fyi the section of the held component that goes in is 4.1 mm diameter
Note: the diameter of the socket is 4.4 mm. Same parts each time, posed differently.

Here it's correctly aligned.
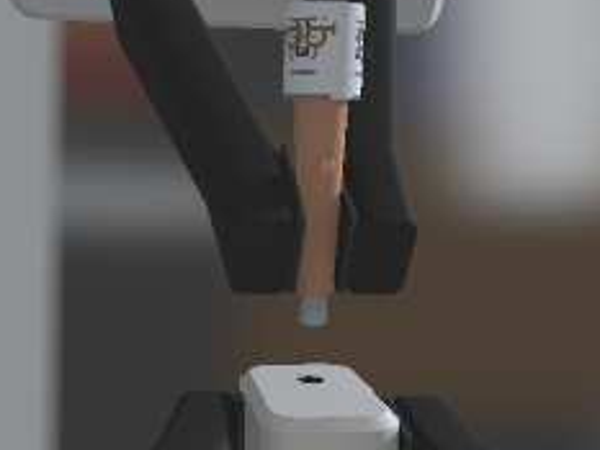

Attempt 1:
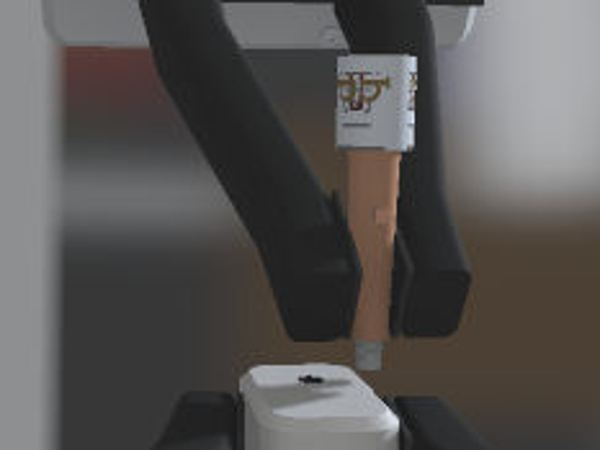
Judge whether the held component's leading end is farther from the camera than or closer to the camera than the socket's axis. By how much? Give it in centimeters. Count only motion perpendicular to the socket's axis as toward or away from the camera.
Farther, 0.19 cm
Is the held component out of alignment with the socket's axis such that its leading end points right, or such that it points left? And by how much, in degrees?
Right, 1 degree
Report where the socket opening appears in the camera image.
[310, 379]
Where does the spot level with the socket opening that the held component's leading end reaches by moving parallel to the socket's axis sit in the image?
[367, 379]

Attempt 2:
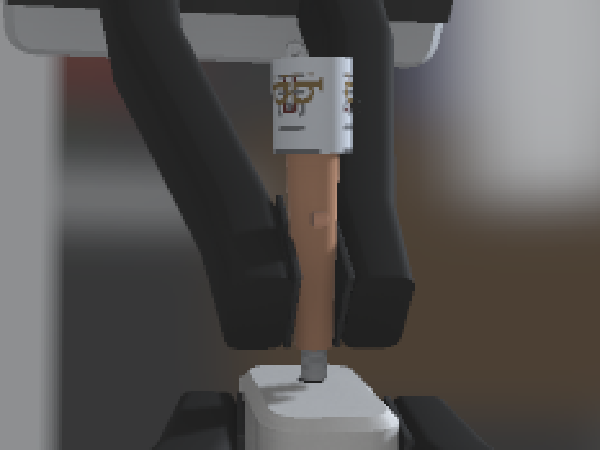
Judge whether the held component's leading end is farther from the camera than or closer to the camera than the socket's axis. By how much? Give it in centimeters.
Closer, 0.30 cm
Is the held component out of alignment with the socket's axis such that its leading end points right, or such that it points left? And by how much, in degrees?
Right, 3 degrees
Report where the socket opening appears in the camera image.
[310, 379]
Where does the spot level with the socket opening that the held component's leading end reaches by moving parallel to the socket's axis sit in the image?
[314, 385]

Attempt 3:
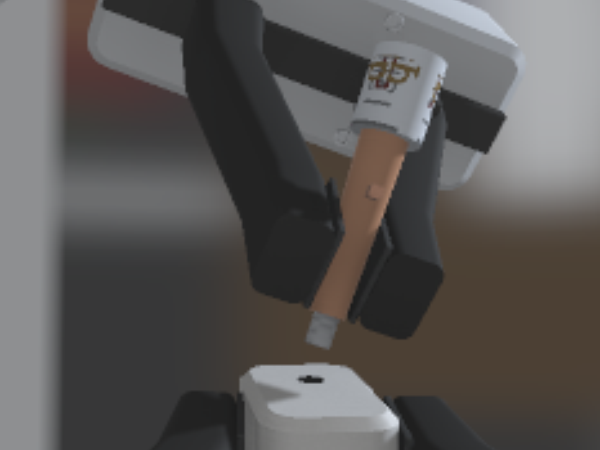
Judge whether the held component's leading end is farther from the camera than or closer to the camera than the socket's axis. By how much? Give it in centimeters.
Closer, 0.13 cm
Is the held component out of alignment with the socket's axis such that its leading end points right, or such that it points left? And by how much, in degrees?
Left, 16 degrees
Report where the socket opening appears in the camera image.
[310, 379]
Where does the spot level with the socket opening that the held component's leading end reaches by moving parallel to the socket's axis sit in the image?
[315, 382]

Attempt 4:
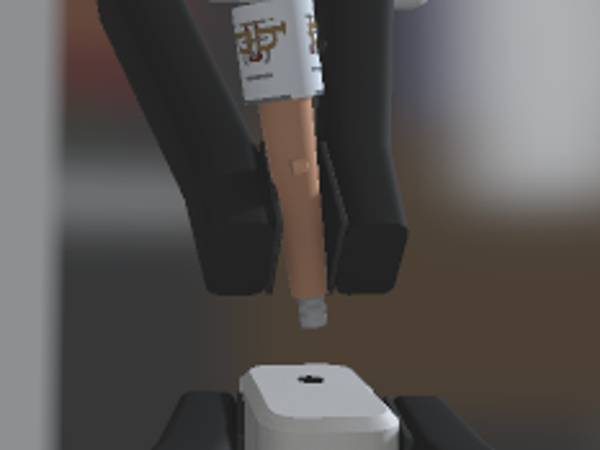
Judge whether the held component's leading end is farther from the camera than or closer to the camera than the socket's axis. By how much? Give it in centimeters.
Closer, 0.21 cm
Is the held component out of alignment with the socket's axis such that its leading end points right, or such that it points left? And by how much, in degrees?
Right, 9 degrees
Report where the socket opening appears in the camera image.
[310, 379]
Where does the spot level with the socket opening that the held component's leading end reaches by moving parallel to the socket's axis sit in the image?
[312, 383]
